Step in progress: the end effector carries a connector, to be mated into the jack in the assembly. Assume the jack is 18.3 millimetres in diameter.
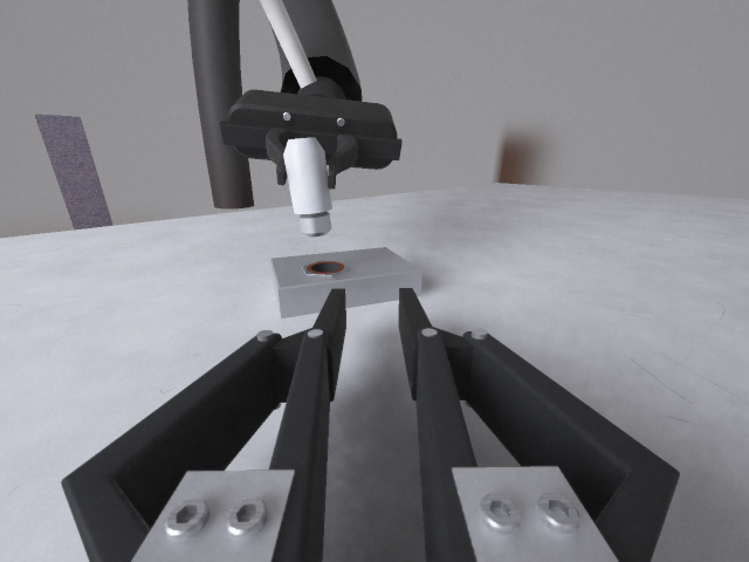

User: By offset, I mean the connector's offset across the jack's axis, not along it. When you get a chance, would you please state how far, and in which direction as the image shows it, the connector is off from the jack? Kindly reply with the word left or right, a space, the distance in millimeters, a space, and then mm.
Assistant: left 3.8 mm
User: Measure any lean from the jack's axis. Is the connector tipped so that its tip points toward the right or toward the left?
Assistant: Its tip points toward the right.
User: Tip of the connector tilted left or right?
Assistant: Right
